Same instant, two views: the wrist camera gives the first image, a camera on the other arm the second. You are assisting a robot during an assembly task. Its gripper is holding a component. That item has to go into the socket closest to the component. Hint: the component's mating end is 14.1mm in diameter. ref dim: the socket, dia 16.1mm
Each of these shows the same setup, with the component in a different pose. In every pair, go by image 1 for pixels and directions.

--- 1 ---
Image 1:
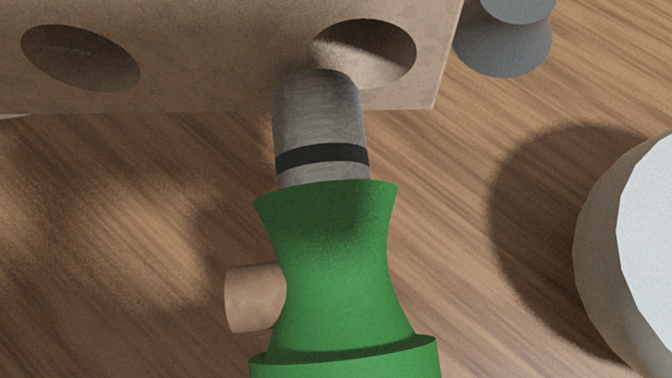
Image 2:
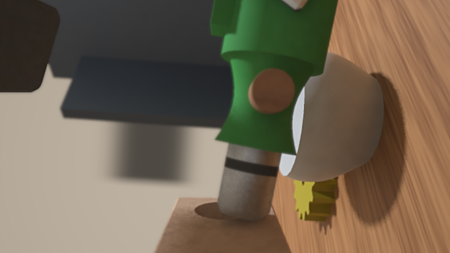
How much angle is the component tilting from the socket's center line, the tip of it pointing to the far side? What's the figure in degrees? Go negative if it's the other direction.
-10

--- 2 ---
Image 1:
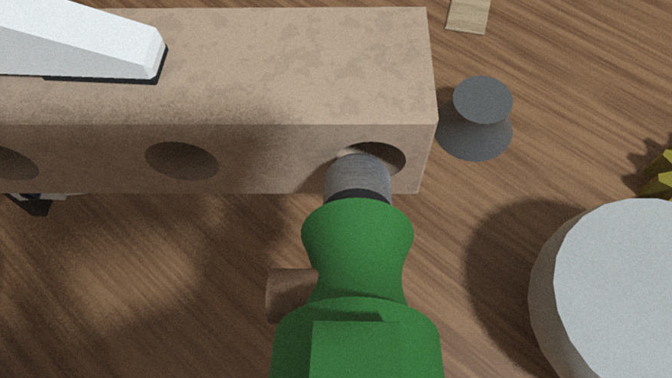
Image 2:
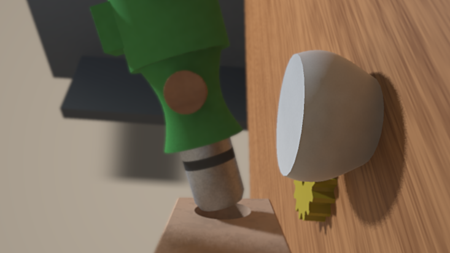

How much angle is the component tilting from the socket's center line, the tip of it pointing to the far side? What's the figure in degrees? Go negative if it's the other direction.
16

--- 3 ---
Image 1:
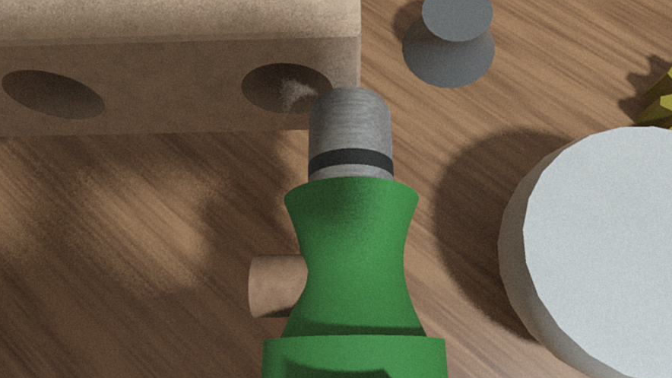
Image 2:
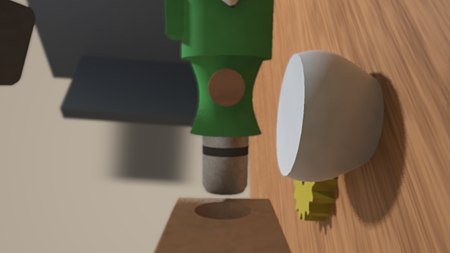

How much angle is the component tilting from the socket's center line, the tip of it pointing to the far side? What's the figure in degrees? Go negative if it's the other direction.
0

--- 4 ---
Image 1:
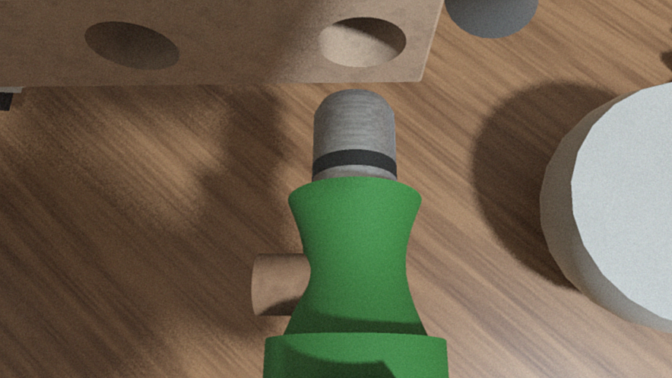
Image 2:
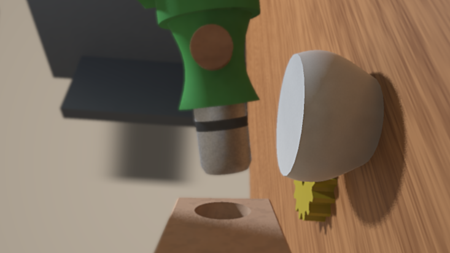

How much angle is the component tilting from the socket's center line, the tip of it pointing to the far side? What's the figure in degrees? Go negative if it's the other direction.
7

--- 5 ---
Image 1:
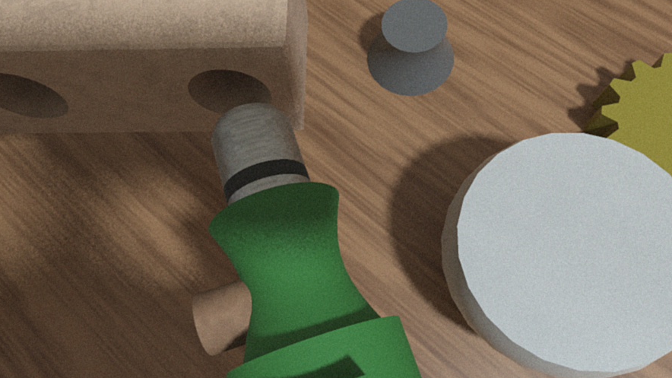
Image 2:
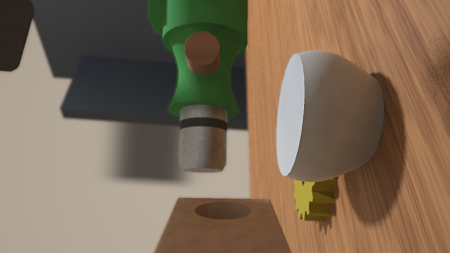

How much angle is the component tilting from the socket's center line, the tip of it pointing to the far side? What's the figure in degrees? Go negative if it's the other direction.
5

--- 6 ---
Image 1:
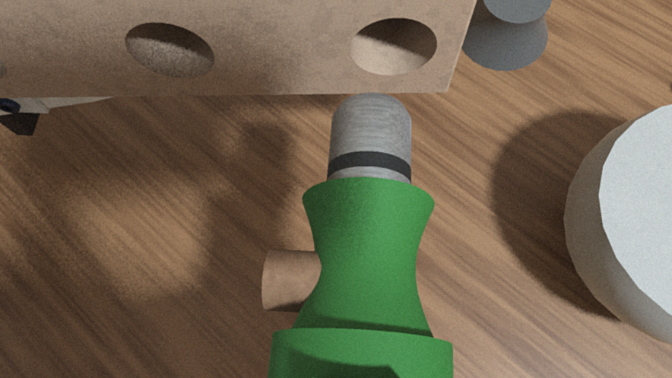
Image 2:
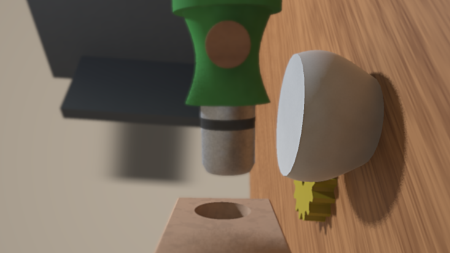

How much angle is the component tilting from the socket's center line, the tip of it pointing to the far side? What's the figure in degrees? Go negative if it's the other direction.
2
